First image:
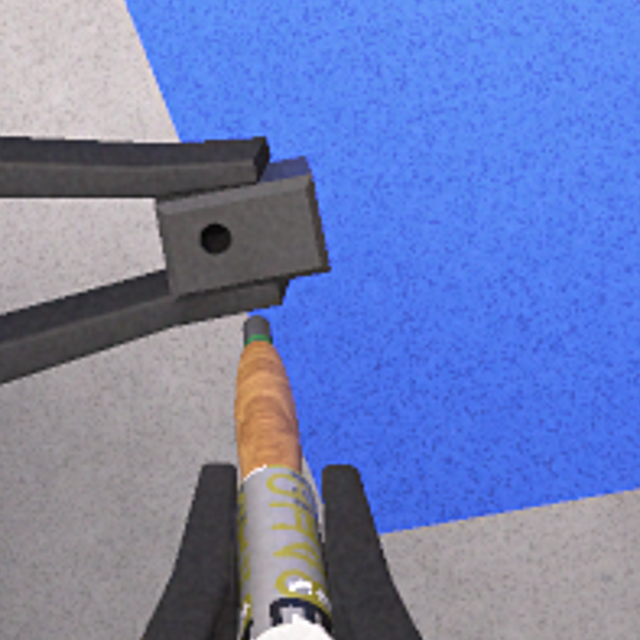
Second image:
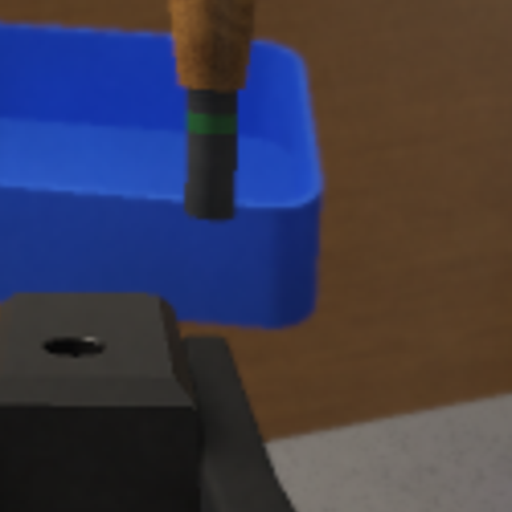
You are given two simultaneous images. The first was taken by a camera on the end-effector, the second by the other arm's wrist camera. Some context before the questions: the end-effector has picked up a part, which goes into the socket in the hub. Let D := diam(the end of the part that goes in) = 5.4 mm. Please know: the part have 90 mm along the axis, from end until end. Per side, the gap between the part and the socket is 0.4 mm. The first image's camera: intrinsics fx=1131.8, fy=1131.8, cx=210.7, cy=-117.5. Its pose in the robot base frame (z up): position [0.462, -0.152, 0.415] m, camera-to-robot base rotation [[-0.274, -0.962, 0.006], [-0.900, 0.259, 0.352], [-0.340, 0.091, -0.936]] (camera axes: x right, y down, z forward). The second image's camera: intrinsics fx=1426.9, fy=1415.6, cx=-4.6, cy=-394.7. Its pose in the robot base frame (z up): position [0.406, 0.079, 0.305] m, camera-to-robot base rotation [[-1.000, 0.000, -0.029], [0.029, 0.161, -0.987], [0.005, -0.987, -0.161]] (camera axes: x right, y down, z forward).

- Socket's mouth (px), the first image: (215, 239)
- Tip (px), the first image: (256, 328)
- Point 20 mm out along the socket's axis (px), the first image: (216, 273)
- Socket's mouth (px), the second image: (74, 346)
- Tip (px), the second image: (210, 215)
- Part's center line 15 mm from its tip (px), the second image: (212, 70)
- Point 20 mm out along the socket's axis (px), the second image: (71, 141)
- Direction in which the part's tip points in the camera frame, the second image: [-0.04, 0.98, -0.19]
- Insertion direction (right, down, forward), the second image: [0.01, 0.98, -0.20]
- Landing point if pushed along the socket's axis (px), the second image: (214, 332)
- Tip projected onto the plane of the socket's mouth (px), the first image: (254, 306)
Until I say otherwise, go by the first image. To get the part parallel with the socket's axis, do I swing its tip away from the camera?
Yes
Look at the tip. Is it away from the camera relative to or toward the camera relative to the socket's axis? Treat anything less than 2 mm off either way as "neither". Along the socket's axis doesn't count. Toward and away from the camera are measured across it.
Away
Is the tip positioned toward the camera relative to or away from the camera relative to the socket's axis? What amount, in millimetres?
Away, 13.9 mm
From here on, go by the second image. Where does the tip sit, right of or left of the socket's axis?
Right
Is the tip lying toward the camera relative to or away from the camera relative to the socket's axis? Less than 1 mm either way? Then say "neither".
Away
